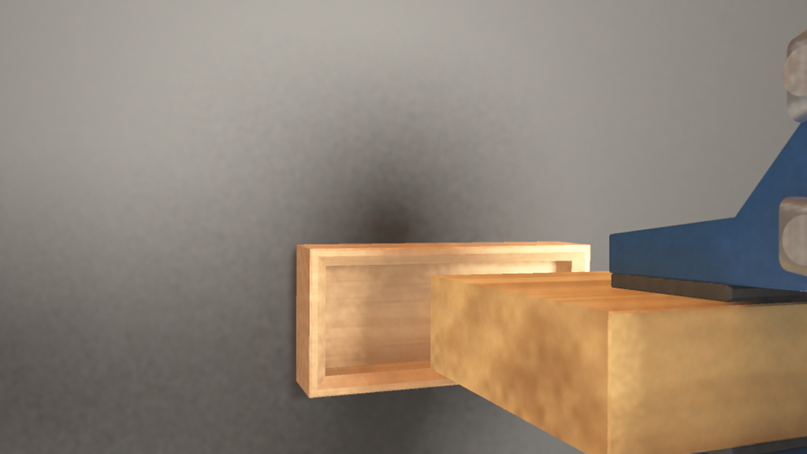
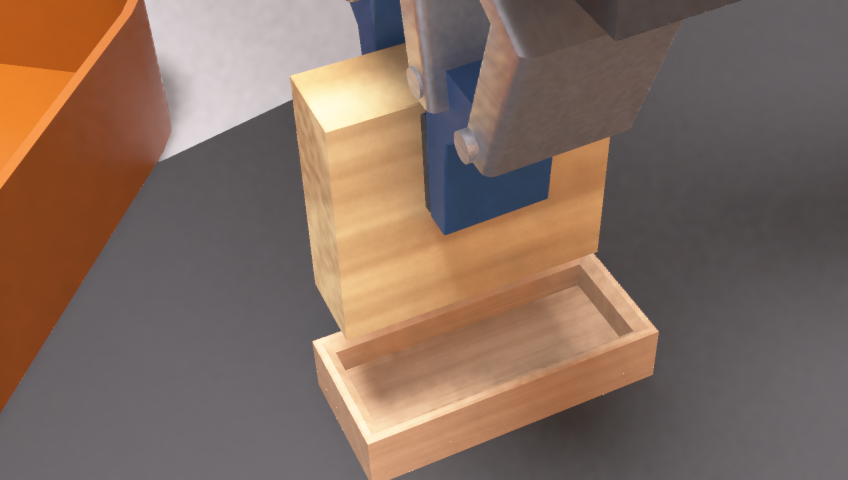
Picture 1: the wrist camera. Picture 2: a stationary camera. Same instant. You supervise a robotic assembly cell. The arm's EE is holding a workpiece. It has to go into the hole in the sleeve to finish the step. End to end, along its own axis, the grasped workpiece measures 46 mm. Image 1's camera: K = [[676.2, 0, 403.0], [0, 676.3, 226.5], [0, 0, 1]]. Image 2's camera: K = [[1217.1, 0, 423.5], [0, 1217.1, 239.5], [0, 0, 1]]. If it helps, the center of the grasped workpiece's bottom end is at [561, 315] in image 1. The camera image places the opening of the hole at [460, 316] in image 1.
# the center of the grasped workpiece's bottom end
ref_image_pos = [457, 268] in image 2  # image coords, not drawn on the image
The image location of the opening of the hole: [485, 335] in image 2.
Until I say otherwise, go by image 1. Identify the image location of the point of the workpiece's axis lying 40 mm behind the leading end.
[751, 359]
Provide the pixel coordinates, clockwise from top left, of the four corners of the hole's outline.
[328, 266], [577, 261], [575, 358], [327, 378]
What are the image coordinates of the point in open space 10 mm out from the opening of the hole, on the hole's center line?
[482, 324]
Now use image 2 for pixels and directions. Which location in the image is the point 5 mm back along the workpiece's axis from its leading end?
[457, 248]
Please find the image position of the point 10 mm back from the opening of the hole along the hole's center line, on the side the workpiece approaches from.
[485, 299]
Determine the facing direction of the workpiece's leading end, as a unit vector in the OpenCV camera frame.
[0.02, 0.71, 0.70]
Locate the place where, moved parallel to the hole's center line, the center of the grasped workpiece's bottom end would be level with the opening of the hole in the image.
[459, 361]
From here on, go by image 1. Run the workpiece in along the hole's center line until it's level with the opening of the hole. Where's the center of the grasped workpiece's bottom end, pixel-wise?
[493, 295]
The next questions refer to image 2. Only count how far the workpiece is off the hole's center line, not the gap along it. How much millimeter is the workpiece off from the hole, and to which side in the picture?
5.0 mm to the left
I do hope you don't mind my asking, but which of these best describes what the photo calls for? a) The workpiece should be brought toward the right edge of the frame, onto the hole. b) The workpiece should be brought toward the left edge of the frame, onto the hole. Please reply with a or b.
a
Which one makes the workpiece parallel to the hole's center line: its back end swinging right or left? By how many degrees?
Left, 1°
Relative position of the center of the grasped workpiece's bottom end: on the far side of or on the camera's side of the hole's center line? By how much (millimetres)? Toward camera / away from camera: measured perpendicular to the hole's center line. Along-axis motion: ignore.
Camera's side, 6.8 mm
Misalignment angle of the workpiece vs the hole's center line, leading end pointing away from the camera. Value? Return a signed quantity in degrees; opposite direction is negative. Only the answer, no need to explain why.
1
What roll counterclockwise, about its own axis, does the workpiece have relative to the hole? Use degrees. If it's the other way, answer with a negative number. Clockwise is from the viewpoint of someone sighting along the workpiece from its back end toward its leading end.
0
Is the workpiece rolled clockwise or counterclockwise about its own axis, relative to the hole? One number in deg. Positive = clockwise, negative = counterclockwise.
0
